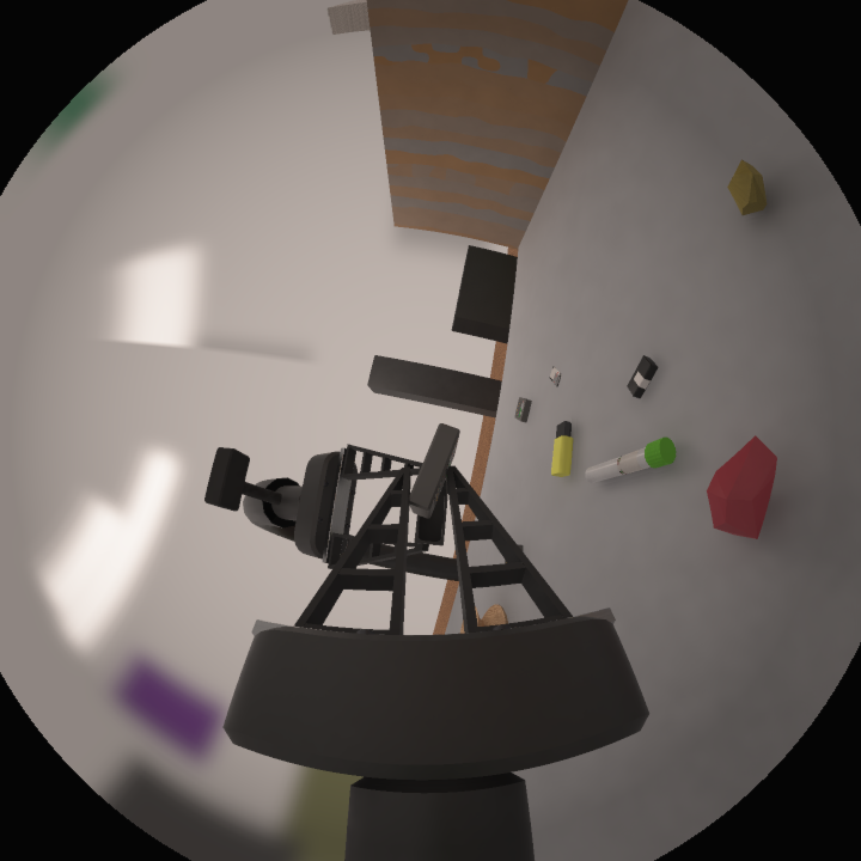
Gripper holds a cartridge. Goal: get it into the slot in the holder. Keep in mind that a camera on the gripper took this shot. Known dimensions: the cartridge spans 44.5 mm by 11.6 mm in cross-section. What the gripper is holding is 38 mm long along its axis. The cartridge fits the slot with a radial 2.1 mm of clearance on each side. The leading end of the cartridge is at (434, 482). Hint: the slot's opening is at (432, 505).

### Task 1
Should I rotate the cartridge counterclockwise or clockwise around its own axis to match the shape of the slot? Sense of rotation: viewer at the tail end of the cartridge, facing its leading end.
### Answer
Counterclockwise

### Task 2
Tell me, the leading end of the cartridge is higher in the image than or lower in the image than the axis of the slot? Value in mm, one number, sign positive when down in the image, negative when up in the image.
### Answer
-10.7

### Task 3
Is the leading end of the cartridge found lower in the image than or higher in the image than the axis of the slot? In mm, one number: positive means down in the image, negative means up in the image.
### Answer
-10.7

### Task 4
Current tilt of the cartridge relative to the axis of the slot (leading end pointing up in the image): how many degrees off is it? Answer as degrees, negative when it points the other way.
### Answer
0.0

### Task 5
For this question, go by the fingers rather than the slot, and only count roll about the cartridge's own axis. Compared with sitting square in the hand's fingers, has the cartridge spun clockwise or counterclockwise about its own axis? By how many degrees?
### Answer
Clockwise, 23.4°

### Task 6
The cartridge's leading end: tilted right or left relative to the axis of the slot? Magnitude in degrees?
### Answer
Right, 0.8°

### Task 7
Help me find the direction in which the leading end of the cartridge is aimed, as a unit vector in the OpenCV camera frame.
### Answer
[0.03, 0.37, 0.93]

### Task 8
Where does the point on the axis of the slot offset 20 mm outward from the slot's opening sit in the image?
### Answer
(433, 501)

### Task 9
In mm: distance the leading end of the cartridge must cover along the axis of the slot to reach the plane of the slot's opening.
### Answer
Unclear from nearly end-on: probably 16 to 38 mm. A side view would settle it.

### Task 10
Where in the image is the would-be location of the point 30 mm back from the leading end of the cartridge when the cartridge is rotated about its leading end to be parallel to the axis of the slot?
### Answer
(435, 468)
